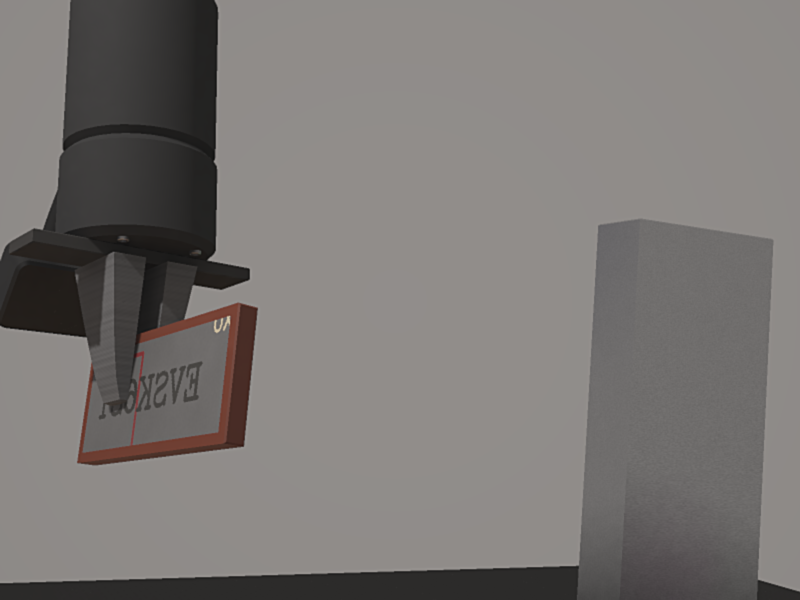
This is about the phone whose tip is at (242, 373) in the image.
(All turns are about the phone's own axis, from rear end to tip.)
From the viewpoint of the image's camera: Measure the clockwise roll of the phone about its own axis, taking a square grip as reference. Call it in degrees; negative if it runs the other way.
5
